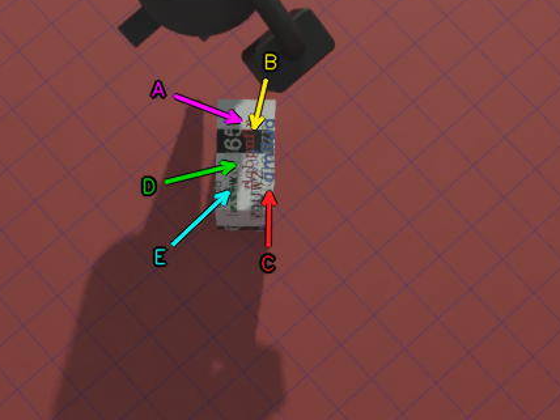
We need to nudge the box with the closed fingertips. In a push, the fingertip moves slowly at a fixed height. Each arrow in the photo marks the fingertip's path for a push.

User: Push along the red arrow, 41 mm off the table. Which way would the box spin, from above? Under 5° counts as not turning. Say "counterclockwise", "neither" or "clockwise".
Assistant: counterclockwise
